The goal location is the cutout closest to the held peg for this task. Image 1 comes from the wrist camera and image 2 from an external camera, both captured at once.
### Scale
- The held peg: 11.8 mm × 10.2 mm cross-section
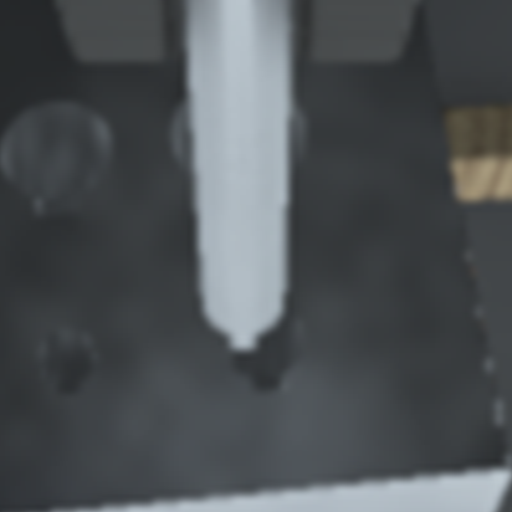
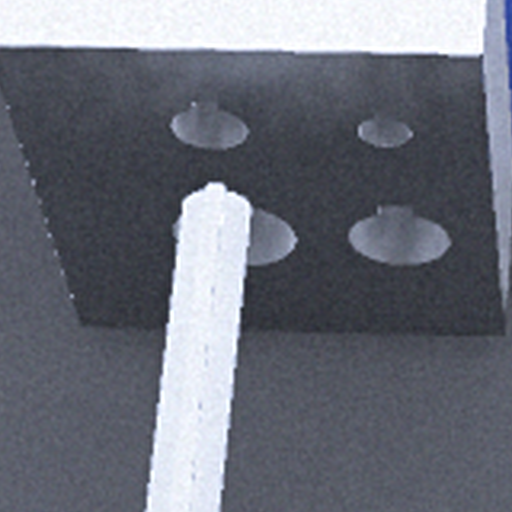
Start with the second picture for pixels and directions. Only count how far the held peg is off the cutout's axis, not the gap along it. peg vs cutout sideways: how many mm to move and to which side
2.6 mm, left

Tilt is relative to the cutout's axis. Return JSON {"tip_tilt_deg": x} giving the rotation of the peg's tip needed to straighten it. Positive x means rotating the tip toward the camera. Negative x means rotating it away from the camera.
{"tip_tilt_deg": -2}

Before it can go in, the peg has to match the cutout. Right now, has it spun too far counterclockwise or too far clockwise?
clockwise

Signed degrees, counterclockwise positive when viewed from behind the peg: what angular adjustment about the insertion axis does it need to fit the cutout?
+6

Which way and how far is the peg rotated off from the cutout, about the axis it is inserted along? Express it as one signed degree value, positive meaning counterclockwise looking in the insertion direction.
-6°
